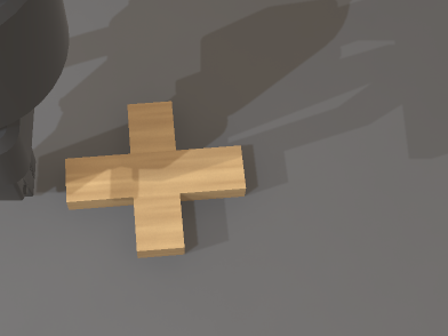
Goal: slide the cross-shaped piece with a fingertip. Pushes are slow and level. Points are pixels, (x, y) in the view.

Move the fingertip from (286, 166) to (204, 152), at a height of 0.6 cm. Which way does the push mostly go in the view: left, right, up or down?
left

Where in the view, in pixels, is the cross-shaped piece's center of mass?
(155, 177)

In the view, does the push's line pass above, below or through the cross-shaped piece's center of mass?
Above it

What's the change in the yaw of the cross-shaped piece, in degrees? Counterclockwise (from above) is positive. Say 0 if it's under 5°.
6
